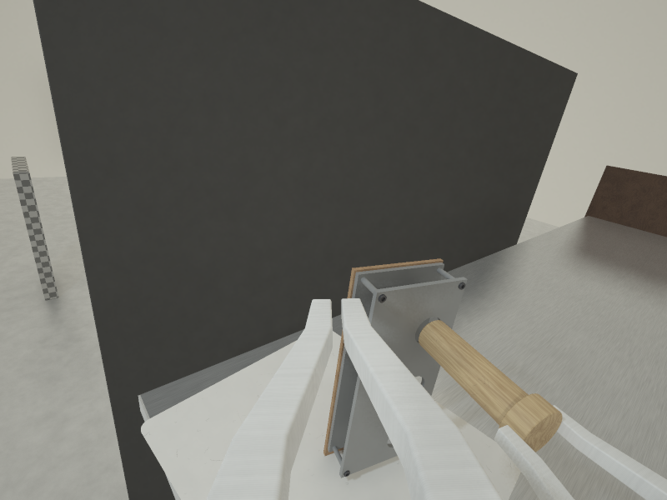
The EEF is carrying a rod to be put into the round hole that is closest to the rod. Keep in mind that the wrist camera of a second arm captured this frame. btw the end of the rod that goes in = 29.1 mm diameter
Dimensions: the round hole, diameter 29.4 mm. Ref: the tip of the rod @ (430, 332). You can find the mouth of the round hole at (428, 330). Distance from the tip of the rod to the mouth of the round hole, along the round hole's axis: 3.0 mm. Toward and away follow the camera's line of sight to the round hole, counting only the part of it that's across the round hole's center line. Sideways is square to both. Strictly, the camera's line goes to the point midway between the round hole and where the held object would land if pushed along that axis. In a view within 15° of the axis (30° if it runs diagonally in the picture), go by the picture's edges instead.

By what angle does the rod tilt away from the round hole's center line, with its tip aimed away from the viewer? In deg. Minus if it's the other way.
0
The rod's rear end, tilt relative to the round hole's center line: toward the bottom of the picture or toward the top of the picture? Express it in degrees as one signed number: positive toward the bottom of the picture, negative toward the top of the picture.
0
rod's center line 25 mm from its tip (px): (449, 350)
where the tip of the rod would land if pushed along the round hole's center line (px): (428, 330)
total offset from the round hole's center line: 0 mm
